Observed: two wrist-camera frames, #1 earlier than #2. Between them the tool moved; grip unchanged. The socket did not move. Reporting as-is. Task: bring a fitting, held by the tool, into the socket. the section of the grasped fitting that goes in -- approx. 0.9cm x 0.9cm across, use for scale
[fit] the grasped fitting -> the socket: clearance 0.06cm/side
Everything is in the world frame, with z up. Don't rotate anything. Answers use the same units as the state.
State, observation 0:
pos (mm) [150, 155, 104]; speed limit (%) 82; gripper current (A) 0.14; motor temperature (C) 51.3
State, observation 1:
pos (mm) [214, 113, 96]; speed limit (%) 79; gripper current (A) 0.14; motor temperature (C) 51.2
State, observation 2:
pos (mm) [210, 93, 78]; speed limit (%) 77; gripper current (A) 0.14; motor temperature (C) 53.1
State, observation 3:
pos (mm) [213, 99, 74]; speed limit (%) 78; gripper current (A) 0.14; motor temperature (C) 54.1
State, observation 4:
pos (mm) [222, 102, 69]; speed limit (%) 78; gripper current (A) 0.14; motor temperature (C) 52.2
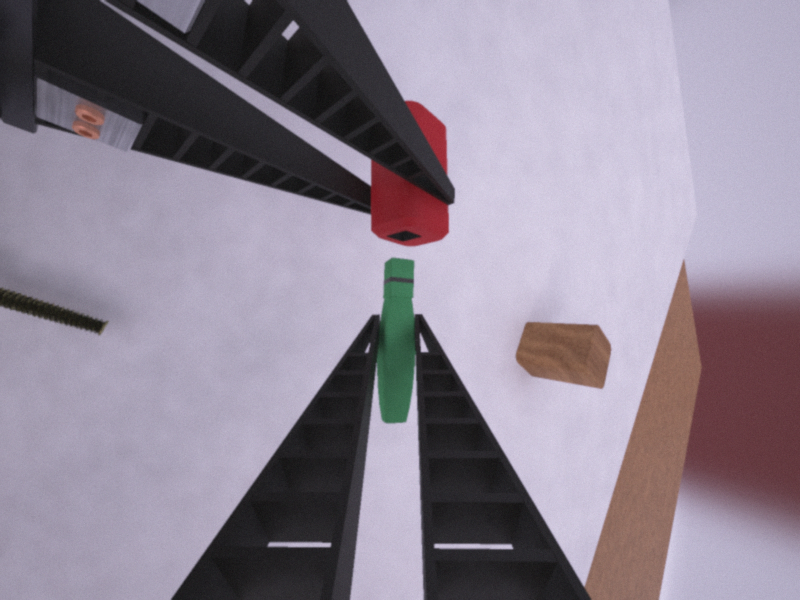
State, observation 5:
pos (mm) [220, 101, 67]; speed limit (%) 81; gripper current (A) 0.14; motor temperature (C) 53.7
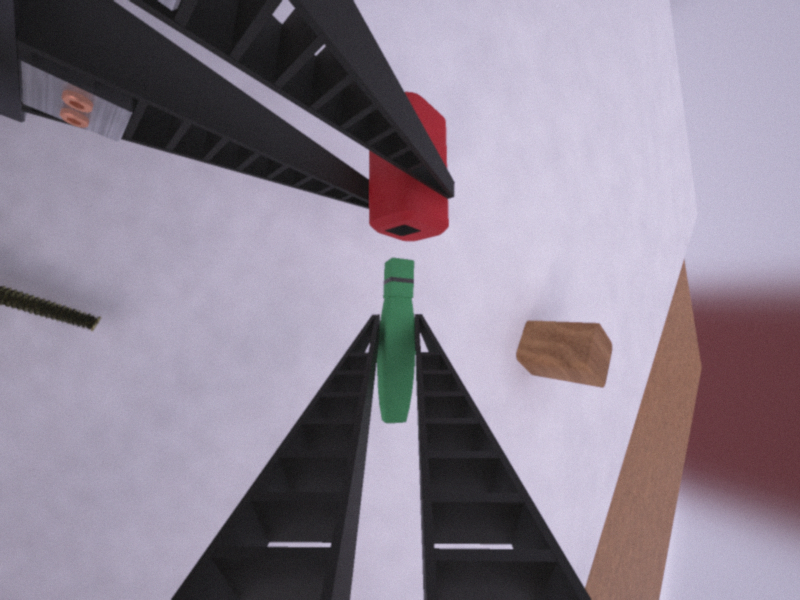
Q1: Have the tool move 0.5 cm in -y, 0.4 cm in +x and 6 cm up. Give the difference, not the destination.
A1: [4, -5, 60]

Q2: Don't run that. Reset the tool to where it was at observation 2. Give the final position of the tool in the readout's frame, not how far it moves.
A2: [210, 93, 78]
